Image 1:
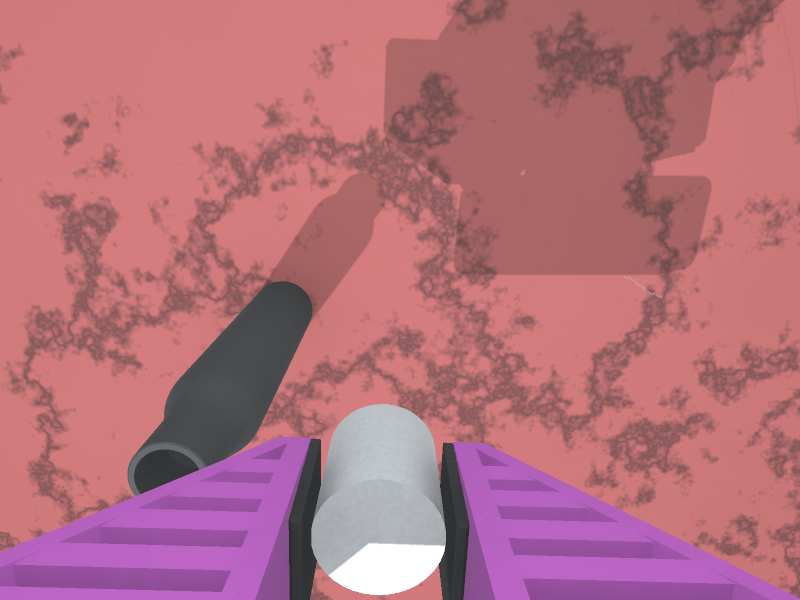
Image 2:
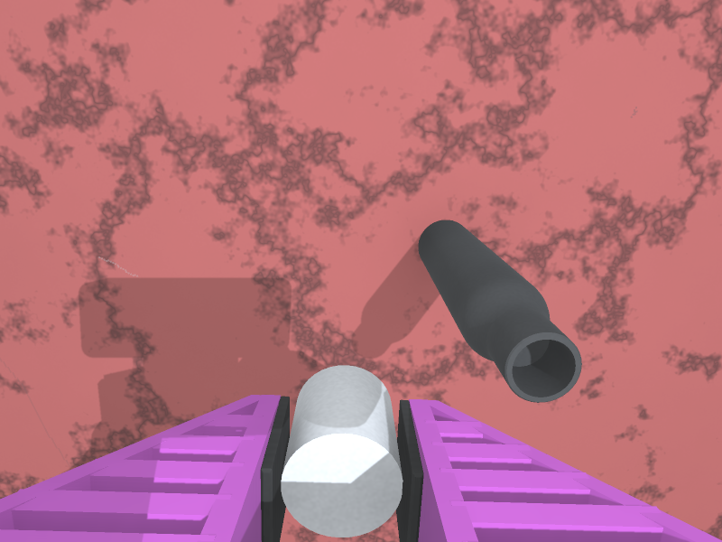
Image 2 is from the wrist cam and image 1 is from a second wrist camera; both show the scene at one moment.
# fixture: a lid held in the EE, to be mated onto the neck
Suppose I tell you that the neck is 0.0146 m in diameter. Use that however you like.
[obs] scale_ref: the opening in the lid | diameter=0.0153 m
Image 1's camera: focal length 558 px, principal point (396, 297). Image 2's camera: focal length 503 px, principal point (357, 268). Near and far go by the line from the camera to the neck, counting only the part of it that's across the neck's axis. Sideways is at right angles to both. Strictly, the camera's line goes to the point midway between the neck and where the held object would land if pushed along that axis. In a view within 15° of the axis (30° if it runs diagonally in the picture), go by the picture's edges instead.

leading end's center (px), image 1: (382, 451)
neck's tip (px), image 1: (168, 479)
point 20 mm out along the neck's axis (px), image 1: (113, 561)
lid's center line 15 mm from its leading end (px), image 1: (379, 506)
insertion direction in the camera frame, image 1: [0.00, -0.26, 0.97]
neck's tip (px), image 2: (543, 368)
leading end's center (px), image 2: (344, 407)
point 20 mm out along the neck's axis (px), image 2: (592, 429)
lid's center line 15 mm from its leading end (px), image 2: (342, 457)
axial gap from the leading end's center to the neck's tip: 0.0022 m
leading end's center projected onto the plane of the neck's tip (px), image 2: (344, 402)
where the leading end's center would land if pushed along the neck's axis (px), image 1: (382, 444)
